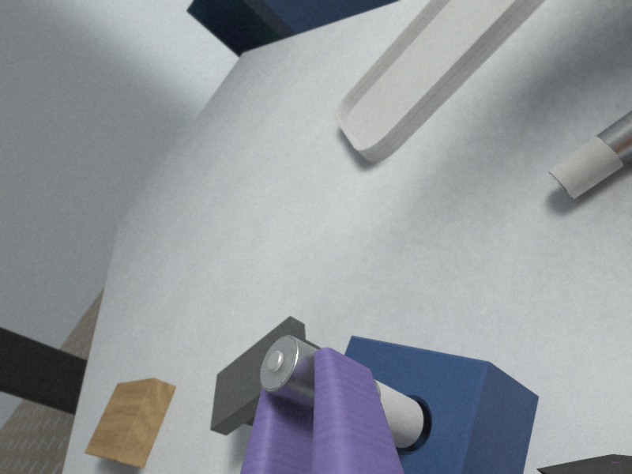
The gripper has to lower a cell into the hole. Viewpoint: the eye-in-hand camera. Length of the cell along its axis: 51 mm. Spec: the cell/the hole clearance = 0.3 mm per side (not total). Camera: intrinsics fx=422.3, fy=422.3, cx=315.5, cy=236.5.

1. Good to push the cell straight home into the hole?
Yes. It's lined up and straight, so slide it straight in.
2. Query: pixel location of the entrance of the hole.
(407, 423)
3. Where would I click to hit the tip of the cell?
(404, 422)
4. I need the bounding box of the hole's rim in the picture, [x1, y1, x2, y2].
[388, 399, 428, 450]
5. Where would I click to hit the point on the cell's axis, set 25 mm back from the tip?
(347, 395)
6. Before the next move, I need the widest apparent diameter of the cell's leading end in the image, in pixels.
50
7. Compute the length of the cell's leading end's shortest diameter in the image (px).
38
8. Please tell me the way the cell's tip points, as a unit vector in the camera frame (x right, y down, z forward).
[0.72, 0.50, 0.48]
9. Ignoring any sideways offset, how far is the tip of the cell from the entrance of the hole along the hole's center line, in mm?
2 mm
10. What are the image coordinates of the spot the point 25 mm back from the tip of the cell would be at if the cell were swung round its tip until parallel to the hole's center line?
(347, 394)
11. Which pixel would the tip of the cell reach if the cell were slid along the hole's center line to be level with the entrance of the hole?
(407, 424)
